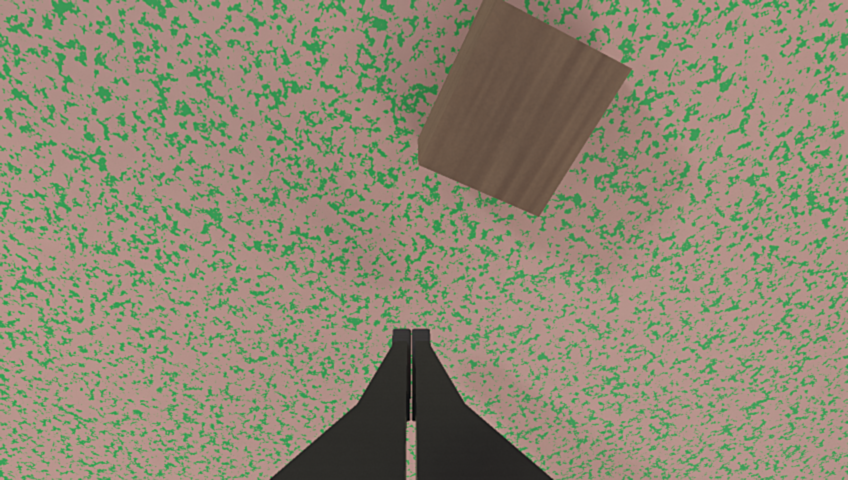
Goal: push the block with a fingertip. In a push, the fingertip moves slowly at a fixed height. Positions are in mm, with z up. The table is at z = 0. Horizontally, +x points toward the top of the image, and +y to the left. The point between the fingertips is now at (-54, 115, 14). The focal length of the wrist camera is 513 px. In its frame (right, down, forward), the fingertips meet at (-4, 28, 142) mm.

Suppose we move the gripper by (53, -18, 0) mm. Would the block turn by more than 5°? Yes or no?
No

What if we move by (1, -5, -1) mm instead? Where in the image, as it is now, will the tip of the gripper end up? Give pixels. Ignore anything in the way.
(427, 336)

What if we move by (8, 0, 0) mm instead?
(410, 318)

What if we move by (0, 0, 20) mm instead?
(411, 395)
